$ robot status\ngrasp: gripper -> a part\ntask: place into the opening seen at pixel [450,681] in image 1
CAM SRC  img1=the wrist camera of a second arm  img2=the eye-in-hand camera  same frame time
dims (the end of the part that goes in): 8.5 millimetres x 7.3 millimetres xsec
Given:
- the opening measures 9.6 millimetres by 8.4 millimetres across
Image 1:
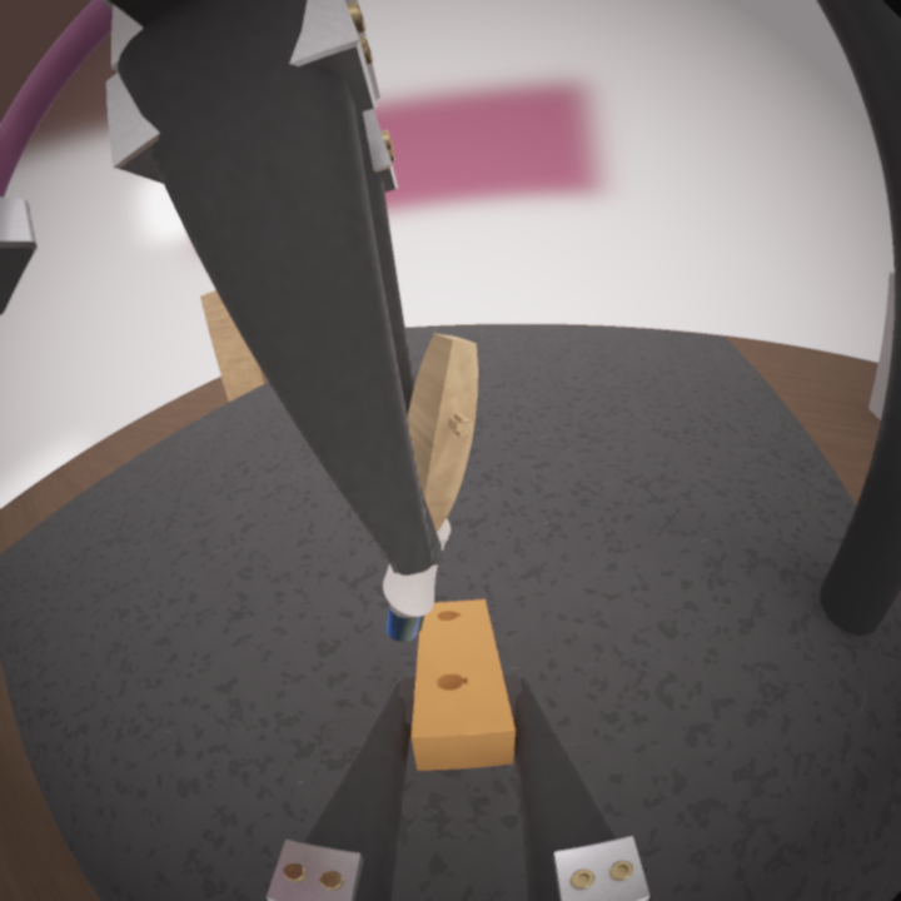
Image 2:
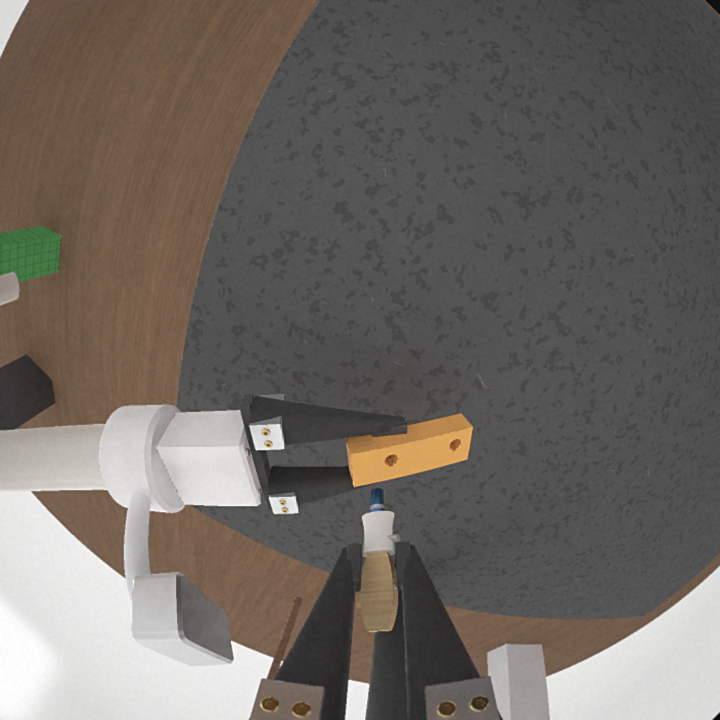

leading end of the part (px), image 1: (401, 631)
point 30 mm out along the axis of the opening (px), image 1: (444, 600)
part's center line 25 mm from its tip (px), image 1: (415, 550)
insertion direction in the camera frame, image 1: [0.06, 0.99, 0.13]
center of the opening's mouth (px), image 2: (391, 460)
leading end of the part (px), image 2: (377, 491)
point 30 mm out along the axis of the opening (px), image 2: (407, 496)
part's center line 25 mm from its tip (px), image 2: (378, 538)
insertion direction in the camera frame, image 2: [-0.19, -0.40, 0.89]
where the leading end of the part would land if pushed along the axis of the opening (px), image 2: (363, 452)
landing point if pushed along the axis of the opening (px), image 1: (413, 718)
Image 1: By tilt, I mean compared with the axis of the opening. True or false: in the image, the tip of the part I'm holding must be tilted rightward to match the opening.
True
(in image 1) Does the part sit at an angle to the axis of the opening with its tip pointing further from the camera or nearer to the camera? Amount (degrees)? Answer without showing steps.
15 degrees further
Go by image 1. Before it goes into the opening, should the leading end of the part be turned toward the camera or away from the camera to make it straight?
toward
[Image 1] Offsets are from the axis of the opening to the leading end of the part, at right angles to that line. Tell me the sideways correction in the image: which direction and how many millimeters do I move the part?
Right, 12 mm
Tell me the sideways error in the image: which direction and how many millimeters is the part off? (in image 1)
Left, 12 mm
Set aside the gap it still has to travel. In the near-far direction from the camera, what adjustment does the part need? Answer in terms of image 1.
Move it farther from the camera.
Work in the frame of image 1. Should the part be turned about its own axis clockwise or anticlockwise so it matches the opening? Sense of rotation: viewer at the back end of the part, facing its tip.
clockwise
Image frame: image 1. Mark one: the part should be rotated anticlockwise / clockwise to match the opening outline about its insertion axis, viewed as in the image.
clockwise
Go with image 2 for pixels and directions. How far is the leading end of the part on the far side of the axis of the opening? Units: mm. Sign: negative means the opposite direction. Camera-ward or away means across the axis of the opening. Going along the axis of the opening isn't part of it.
-14
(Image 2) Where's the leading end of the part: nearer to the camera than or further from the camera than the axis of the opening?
nearer
